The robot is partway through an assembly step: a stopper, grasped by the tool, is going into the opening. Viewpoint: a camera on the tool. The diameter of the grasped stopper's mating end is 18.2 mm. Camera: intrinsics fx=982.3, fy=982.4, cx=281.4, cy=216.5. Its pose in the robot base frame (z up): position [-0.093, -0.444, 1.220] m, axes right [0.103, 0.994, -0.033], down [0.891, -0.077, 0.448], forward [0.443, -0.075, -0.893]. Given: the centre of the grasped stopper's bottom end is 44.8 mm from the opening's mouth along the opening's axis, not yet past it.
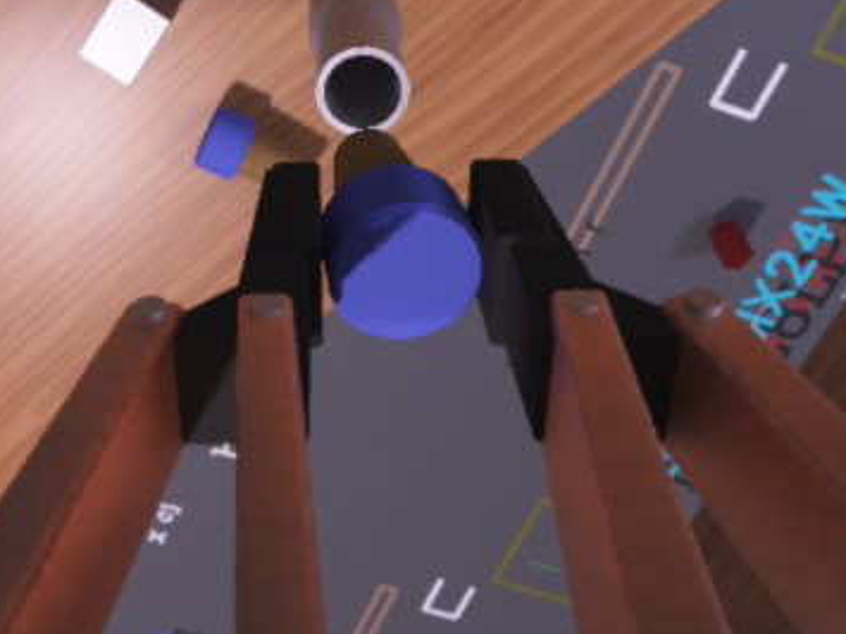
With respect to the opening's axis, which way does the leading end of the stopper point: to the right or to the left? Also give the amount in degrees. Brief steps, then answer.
Leading end at [367, 160]
30 mm back along its center line: [393, 235]
If it were straight, that would be at [375, 231]
The difference has a component of 17.0 px to the right
At about 5.92 px/mm, that's 17.0 / 5.92 = 2.9 mm
Its back end leans asin(2.9 / 30) = 6° that way, so its leading end points to the left
Answer: left, 6°
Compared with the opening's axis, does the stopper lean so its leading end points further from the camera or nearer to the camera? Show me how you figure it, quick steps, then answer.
If it were straight, the stopper would be seen about 24° from end-on
It's seen about 27° from end-on
Its back end leans 27 - 24 = 3° further from the camera, so its leading end points nearer to the camera
Answer: nearer
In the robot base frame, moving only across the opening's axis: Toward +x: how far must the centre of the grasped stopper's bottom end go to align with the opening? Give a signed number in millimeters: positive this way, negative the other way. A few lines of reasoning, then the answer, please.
Move to the right ≈ 0.6 mm, along [-0.04, 1.00, 0.00]
Move further from the camera ≈ 1.7 mm, along [1.00, 0.04, 0.00]
x: 0.6 × -0.04 + 1.7 × 1.0 = 1.7 mm
Answer: 1.7
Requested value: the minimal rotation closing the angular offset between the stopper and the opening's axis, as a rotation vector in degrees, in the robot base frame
[6, -2, 0]
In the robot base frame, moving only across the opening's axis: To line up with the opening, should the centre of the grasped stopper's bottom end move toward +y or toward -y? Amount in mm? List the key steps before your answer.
Move to the right ≈ 0.6 mm, along [-0.04, 1.00, 0.00]
Move further from the camera ≈ 1.7 mm, along [1.00, 0.04, 0.00]
y: 0.6 × 1.0 + 1.7 × 0.04 = 0.7 mm
Answer: +y, 0.7 mm
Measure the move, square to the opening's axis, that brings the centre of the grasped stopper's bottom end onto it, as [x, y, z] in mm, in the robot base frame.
[1.7, 0.7, 0.0]
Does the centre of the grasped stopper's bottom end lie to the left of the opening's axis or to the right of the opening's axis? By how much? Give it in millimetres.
left, 0.6 mm
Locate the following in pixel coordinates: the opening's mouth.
[362, 92]
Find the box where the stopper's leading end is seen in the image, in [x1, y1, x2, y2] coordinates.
[333, 128, 402, 191]
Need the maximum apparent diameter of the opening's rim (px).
78 px
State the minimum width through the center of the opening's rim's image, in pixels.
74 px
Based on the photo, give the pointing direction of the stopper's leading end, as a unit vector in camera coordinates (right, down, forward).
[-0.07, -0.48, 0.88]
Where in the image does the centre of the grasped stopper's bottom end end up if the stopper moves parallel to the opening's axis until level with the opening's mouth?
[359, 85]
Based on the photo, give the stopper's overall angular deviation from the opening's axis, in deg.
6°
